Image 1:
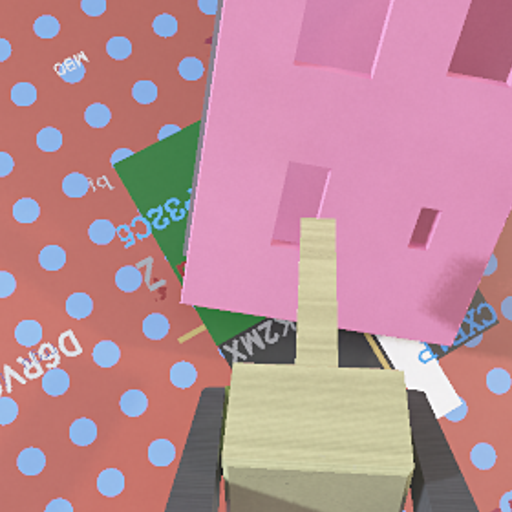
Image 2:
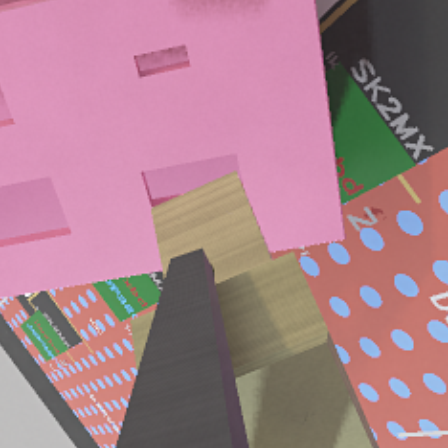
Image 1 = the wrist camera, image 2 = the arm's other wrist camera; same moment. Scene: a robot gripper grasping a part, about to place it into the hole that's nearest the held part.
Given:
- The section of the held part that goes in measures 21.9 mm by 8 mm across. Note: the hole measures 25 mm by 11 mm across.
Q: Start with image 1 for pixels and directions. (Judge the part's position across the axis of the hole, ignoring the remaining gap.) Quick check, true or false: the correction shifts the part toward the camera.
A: True
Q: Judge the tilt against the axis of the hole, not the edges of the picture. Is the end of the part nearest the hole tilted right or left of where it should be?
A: right
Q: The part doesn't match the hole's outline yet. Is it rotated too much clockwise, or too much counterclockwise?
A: It's rotated too much counterclockwise.
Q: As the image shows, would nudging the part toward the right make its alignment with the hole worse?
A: Yes
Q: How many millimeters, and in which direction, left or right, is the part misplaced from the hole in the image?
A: 3.3 mm, right
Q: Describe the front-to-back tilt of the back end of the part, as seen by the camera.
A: Leaning away from the camera
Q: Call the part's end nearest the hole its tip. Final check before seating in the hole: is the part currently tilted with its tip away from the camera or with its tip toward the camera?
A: It is tilted with its tip 8° toward the camera.
